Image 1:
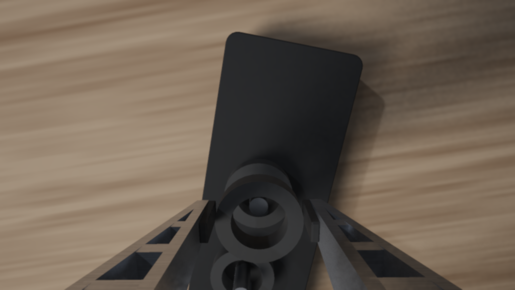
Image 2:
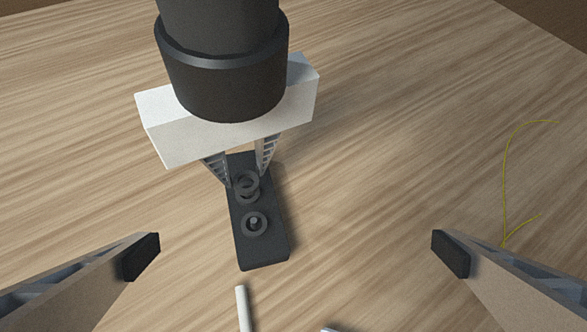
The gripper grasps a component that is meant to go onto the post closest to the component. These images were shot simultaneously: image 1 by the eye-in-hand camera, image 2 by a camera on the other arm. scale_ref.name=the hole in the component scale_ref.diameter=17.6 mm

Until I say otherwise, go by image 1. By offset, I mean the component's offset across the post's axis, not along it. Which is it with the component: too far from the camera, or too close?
Too close to the camera, 0.9 mm.
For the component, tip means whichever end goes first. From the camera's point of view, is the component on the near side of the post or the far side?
The near side.
